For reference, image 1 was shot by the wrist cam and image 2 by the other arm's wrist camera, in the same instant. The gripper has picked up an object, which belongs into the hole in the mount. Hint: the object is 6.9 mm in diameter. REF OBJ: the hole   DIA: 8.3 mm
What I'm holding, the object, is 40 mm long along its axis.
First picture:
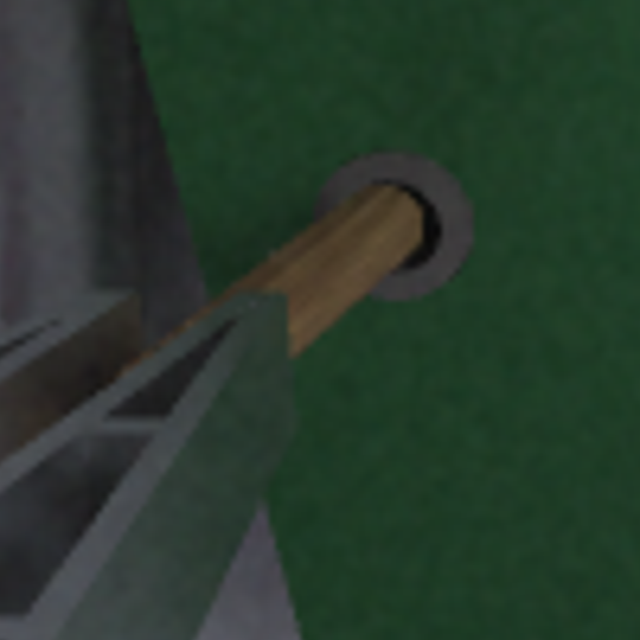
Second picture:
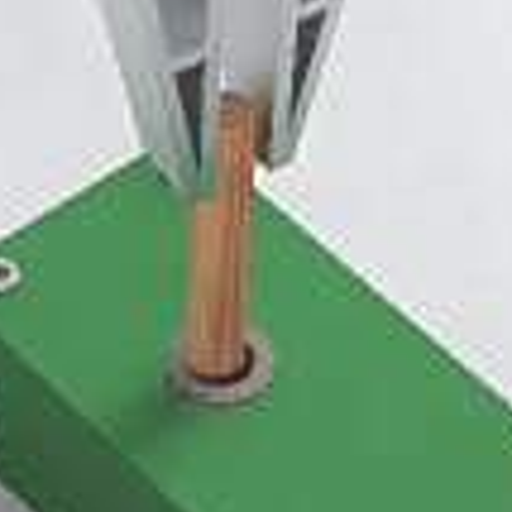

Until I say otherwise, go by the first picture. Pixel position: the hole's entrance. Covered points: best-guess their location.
(391, 227)

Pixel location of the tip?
(384, 221)

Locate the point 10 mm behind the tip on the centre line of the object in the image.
(334, 263)

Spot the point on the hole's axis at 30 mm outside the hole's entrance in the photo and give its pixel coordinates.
(220, 371)

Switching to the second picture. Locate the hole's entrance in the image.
(220, 359)

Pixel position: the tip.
(215, 357)

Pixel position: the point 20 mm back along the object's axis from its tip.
(220, 239)

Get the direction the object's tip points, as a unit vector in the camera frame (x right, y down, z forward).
[0.09, 0.55, 0.83]

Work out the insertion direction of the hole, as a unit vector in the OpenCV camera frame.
[0.09, 0.55, 0.83]

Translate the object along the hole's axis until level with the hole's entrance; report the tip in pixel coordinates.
(215, 358)

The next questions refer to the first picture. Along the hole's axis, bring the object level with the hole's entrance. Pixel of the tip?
(385, 220)

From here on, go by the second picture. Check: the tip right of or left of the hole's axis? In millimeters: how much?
0.7 mm left

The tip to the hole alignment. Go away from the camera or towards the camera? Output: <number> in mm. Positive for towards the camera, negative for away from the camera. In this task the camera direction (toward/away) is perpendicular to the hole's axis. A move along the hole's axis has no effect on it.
0.2

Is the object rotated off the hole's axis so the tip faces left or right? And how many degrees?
0 degrees
